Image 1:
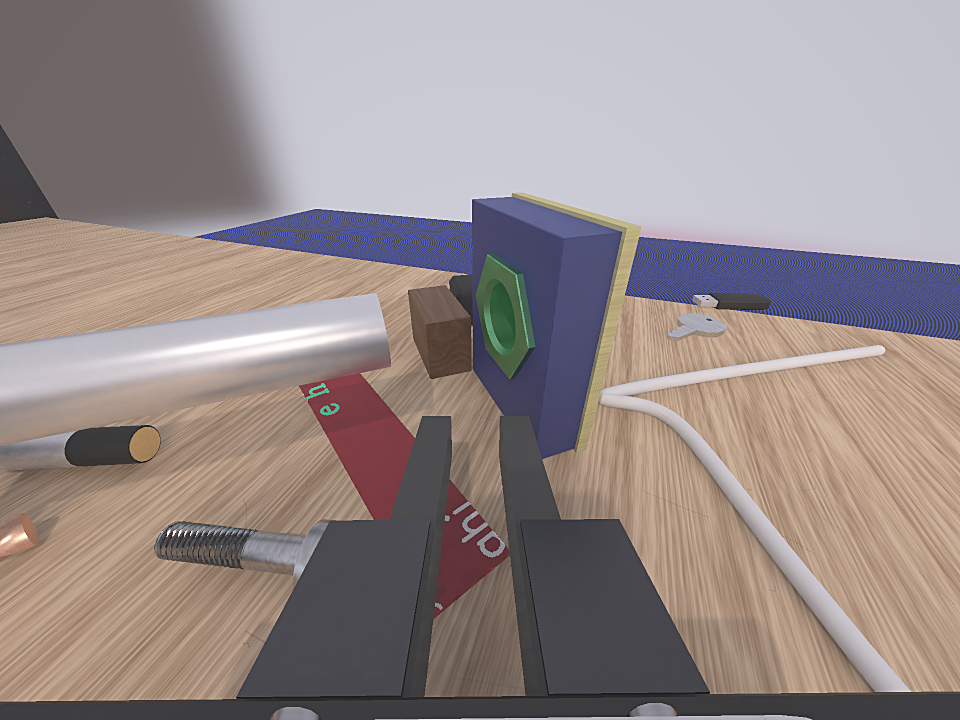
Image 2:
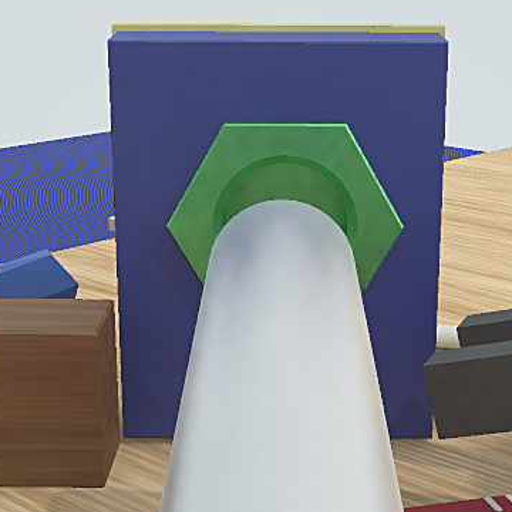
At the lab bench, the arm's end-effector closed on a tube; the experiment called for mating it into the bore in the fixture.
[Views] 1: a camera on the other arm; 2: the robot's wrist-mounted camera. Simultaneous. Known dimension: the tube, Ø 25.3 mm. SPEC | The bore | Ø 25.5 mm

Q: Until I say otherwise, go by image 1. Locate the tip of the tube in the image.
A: x=383, y=330
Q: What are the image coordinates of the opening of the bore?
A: x=498, y=317
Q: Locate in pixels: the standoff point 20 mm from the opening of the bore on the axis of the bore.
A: x=447, y=326
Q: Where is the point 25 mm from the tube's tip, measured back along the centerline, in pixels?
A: x=303, y=344
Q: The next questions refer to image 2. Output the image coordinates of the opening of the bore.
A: x=285, y=227
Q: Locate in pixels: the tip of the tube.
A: x=281, y=271
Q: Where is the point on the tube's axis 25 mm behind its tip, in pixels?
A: x=281, y=314
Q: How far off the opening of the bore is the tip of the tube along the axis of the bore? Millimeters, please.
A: 42.7 mm
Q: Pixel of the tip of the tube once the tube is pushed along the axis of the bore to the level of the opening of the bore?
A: x=281, y=215
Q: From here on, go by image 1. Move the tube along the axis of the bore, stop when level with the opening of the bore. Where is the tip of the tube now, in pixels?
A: x=497, y=311
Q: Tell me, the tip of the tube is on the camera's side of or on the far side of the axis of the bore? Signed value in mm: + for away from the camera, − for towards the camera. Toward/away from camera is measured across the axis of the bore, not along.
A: -0.6
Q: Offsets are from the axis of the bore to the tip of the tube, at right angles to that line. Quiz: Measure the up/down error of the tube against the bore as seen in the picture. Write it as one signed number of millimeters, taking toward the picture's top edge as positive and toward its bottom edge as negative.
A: +2.5 mm
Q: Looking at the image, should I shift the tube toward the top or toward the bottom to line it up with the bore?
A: Shift it toward the bottom of the image.
